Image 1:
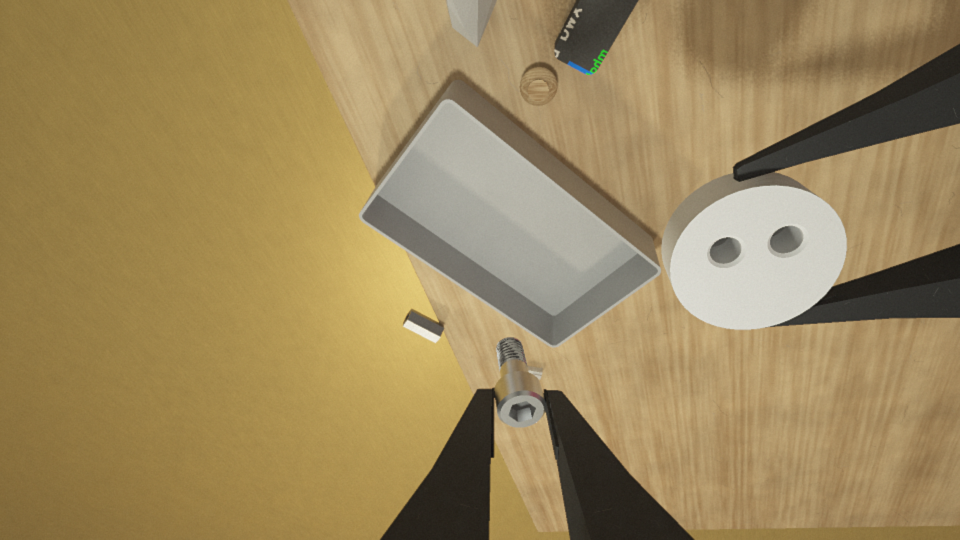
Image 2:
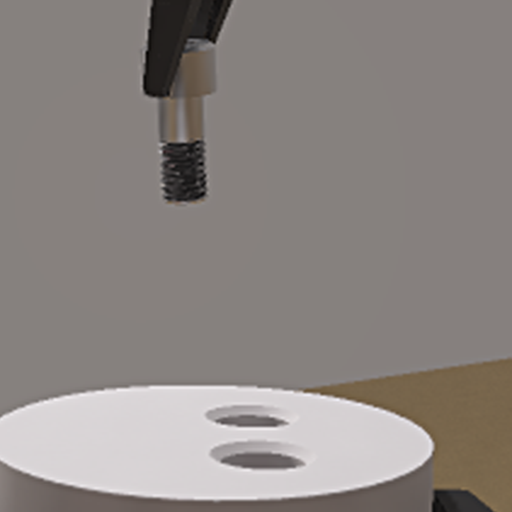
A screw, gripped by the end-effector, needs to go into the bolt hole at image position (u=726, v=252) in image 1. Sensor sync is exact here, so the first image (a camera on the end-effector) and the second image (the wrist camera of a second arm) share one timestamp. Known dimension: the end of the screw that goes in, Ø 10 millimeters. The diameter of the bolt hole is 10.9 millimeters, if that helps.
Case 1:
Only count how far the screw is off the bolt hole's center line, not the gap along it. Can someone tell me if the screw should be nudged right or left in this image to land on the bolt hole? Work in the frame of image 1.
It should be nudged right.
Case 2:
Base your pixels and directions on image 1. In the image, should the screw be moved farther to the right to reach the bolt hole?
Yes
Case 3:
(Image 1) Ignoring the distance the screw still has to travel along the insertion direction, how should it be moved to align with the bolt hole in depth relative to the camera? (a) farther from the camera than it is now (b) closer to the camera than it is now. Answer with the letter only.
b
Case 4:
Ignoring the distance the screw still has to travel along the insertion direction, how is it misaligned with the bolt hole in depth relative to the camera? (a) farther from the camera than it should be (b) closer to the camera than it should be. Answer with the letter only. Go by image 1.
a
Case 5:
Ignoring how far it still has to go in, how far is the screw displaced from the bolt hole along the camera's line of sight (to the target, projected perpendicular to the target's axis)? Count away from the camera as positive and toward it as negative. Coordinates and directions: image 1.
+7.6 mm
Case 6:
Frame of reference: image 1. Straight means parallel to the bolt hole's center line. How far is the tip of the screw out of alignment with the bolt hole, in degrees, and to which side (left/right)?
11 degrees, left
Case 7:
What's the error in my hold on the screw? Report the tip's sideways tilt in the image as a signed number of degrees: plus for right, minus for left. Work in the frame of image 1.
-11°
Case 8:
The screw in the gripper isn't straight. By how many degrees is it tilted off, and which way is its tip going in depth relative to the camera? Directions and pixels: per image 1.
4°, tip toward the camera
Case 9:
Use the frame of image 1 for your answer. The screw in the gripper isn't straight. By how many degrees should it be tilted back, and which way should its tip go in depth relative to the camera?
4°, tip away from the camera
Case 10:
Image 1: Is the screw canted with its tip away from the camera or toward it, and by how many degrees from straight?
Tip toward the camera, 4°
